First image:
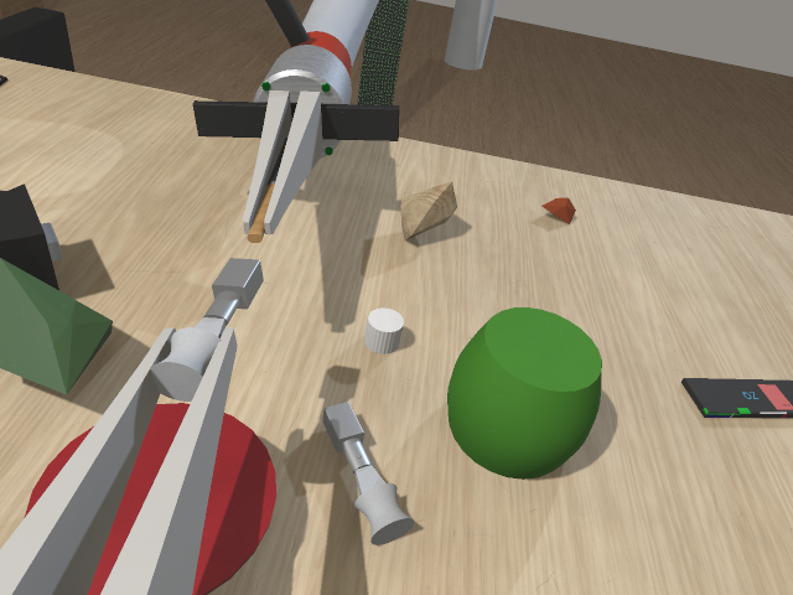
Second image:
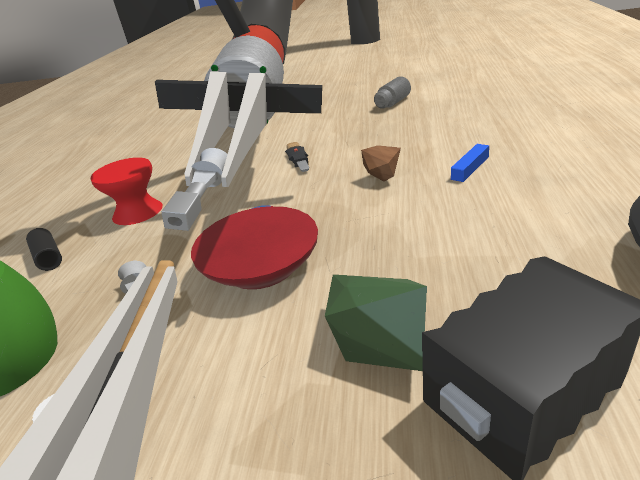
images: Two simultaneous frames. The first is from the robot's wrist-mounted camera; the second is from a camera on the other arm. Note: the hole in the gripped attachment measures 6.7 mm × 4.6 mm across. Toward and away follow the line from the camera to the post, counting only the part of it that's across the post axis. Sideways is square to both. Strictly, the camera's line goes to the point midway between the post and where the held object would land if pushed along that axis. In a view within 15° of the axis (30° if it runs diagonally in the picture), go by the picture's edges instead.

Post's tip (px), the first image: x=254, y=238
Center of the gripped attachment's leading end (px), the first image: x=247, y=269
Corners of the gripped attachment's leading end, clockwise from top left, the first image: x=229, y=257, x=260, y=259, x=264, y=281, x=234, y=279
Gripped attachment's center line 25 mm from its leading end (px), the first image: x=221, y=310
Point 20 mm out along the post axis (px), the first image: x=244, y=265
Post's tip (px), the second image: x=166, y=264
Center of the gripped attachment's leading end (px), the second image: x=174, y=221
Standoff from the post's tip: 26.7 mm
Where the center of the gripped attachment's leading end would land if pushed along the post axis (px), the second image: x=158, y=258
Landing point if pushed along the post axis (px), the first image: x=260, y=232

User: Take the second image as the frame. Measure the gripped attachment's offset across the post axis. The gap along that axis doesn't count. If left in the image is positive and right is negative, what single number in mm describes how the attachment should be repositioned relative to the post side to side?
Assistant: -3.8 mm

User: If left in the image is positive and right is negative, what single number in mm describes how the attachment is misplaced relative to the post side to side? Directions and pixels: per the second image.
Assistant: +3.8 mm

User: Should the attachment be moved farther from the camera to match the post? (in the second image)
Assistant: Yes

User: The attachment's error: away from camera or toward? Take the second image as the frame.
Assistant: Toward the camera.

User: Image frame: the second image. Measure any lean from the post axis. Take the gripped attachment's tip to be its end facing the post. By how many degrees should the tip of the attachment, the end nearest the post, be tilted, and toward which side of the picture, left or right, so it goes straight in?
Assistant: 6° to the right

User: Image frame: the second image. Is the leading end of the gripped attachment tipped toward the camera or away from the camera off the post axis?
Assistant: Away

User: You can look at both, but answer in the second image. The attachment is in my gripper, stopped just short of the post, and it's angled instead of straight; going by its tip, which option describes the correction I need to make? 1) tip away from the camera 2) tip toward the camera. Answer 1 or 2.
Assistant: 2

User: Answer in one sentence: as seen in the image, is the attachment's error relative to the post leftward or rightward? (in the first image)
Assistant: Its error is rightward.

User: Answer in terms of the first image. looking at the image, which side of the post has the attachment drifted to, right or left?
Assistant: right
